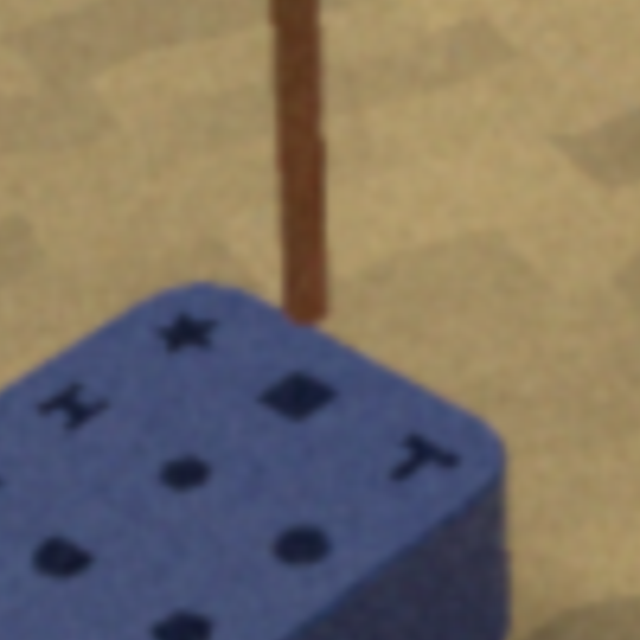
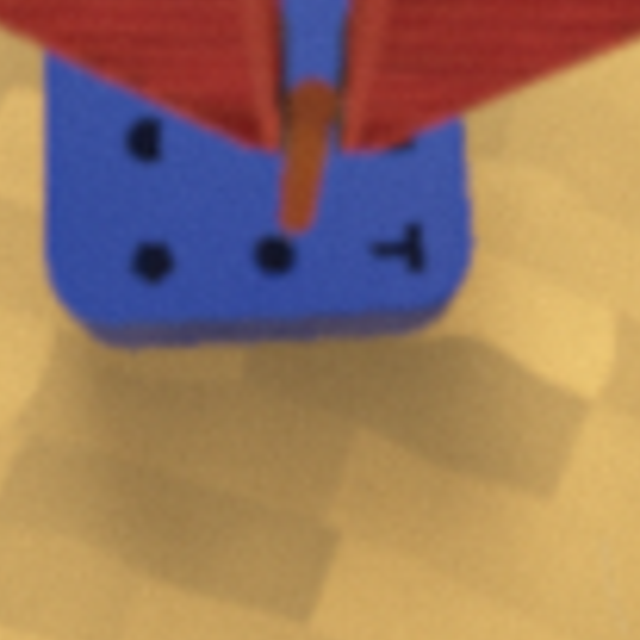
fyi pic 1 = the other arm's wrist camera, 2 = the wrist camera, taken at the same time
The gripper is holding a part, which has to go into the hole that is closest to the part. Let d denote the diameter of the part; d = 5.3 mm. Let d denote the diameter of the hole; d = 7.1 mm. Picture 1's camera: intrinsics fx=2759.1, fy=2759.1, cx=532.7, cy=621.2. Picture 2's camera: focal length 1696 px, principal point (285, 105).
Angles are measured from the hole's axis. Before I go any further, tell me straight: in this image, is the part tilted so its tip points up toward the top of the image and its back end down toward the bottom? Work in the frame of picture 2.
Yes
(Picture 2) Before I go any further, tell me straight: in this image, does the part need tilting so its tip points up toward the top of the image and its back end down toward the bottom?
No
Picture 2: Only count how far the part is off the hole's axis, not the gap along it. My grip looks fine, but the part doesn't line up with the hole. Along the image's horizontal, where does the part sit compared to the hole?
To the right of it.
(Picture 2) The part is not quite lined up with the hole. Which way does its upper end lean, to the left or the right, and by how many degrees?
To the right, 2°
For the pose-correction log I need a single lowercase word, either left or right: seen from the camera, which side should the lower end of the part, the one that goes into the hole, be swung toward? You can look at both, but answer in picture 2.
right
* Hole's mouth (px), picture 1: (302, 544)
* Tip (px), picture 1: (306, 312)
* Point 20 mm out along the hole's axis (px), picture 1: (290, 415)
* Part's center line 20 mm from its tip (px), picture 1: (301, 163)
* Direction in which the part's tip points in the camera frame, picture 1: [-0.03, 0.73, 0.69]
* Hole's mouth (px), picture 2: (275, 255)
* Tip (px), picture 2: (296, 215)
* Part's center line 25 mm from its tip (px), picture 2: (300, 182)
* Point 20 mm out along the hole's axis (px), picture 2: (273, 231)
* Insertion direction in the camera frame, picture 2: [0.01, 0.26, 0.96]
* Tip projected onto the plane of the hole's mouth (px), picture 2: (296, 256)
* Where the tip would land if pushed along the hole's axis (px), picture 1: (325, 531)
